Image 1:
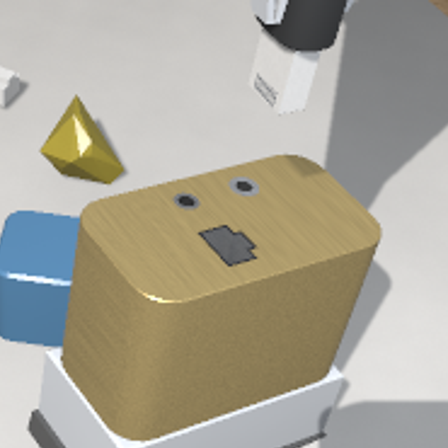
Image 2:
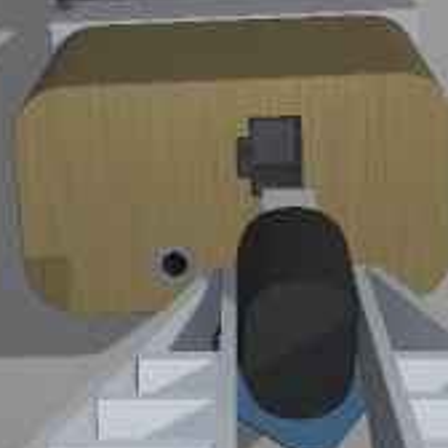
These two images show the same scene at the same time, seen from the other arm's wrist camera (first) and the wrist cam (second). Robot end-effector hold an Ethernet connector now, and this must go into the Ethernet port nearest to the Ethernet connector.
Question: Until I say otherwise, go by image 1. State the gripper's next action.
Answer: Twist the Ethernet connector 2° counterclockwise, as seen from its back end. Shift the Ethernet connector 2.0 mm left and 2.6 mm away from the camera. Then push it straight in.
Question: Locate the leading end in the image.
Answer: (275, 97)
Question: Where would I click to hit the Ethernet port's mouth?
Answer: (227, 245)
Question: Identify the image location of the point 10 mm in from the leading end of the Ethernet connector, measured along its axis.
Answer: (287, 52)
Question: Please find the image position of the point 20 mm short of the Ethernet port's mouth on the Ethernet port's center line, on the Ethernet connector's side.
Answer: (246, 172)
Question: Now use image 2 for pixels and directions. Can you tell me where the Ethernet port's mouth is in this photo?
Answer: (276, 156)
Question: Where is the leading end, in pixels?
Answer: (287, 230)
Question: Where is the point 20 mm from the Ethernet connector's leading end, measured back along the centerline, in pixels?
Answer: (294, 295)
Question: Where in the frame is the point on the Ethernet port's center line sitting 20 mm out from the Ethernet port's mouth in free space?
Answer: (280, 199)
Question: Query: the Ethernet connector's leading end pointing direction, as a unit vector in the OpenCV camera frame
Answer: [0.00, -0.28, 0.96]
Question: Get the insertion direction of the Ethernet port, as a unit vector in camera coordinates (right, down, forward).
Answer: [0.00, -0.28, 0.96]
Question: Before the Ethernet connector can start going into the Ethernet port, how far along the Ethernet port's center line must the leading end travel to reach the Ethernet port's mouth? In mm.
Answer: 40.5 mm
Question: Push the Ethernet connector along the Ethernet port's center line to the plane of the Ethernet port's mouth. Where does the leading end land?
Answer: (277, 136)
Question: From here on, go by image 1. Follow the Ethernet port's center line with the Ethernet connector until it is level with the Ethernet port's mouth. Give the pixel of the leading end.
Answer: (233, 254)
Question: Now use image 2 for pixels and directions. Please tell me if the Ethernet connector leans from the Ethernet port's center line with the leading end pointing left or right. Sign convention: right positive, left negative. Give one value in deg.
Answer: 0
